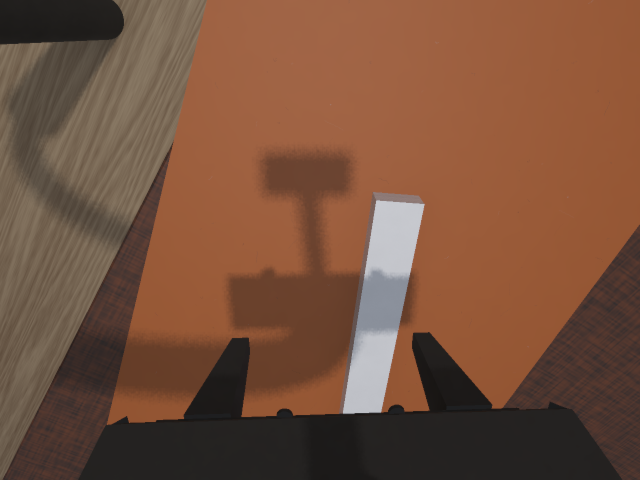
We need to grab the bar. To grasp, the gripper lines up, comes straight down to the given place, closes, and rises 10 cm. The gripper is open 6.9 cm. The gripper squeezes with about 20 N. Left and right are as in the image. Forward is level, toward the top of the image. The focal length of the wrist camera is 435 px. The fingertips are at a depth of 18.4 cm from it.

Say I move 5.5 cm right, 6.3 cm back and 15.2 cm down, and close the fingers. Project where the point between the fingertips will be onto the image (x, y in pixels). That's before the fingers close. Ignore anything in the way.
[388, 281]

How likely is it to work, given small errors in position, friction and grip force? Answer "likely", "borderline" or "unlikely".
likely

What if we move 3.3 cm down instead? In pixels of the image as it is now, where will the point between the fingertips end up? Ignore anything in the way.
[327, 298]

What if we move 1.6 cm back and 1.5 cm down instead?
[329, 348]
